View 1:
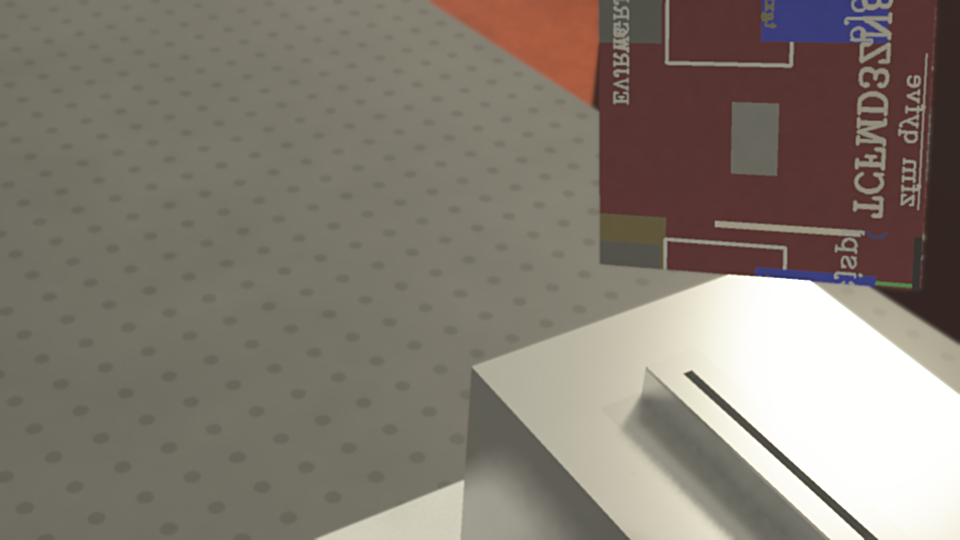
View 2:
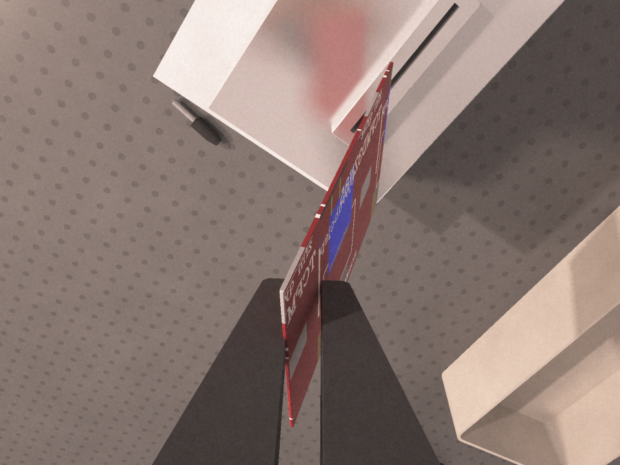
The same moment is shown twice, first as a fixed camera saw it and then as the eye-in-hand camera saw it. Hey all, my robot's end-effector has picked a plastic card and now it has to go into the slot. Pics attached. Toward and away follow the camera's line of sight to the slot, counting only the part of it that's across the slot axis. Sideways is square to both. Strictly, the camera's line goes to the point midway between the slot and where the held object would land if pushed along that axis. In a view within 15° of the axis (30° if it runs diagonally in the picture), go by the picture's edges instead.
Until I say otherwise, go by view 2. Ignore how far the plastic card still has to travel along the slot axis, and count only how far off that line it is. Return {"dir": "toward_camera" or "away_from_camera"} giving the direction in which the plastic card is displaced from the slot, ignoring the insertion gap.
{"dir": "away_from_camera"}
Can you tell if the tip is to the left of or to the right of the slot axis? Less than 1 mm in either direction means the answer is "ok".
left
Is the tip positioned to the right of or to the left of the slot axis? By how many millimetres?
13.1 mm left
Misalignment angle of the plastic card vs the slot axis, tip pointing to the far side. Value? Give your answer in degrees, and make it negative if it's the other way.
-4
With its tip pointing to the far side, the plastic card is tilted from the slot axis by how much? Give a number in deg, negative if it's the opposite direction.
-4
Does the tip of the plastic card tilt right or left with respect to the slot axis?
right
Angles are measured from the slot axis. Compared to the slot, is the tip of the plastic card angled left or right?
Right.
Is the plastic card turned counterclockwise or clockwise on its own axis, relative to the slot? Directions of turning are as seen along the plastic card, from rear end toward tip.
counterclockwise
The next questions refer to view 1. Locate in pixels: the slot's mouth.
(787, 462)
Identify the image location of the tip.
(752, 276)
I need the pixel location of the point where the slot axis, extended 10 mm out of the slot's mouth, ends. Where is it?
(798, 419)
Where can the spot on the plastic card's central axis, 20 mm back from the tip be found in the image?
(755, 158)
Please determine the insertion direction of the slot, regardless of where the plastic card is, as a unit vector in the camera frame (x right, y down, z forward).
[-0.06, 0.81, 0.58]
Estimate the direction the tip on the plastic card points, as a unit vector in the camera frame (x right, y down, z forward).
[0.02, 0.97, 0.25]
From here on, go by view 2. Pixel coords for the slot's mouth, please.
(401, 72)
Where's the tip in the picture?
(382, 141)
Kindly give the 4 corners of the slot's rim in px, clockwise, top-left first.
(454, 3), (459, 7), (354, 133), (350, 130)
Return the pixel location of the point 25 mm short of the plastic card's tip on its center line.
(362, 189)
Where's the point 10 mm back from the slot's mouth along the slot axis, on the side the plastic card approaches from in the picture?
(405, 81)
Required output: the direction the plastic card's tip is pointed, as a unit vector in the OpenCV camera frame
[0.32, -0.68, 0.66]
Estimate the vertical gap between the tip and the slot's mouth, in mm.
30.0
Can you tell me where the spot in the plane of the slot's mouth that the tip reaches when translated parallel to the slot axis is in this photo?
(374, 108)
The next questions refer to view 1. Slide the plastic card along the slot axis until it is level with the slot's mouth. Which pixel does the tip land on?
(725, 410)
